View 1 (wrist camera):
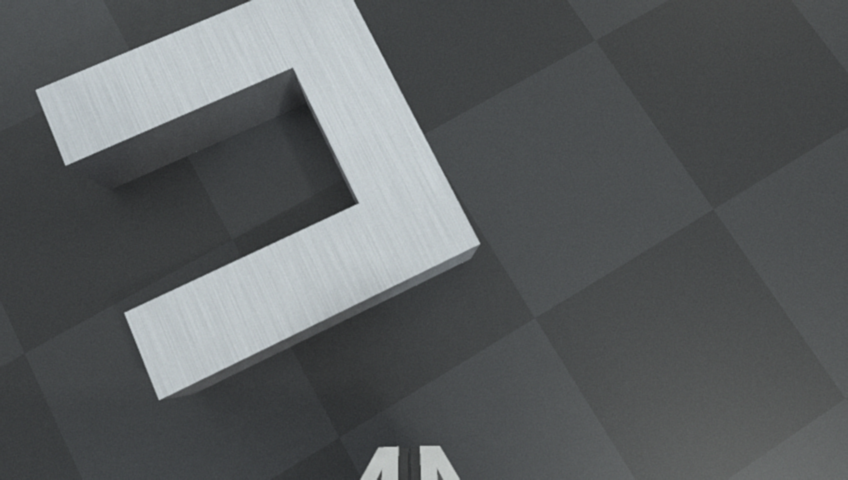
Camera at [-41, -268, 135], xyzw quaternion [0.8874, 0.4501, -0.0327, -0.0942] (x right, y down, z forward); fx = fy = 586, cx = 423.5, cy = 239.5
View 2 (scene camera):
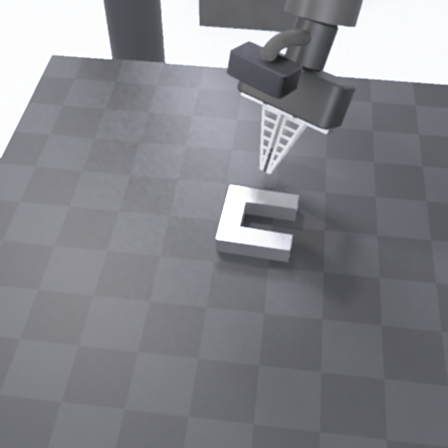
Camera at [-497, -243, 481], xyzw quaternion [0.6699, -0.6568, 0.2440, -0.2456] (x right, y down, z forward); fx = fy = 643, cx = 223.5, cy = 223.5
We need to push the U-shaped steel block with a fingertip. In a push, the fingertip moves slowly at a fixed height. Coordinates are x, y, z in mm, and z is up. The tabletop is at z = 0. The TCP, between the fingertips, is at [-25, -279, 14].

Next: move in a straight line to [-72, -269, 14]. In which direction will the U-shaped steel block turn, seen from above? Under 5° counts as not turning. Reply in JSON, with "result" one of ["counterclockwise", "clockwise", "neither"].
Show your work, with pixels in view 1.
The push goes from [409, 456] to [317, 239].
In view 1, it goes mostly up.
The center of mass is at [285, 169]. Projected to the push's height, it's at [280, 162].
The push's line passes through the center of mass.
Pushing up, through the center of mass, slides it with almost no turn.
Answer: {"result": "neither"}

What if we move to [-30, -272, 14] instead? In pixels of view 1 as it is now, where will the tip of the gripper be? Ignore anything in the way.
[425, 412]

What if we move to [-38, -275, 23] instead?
[388, 392]
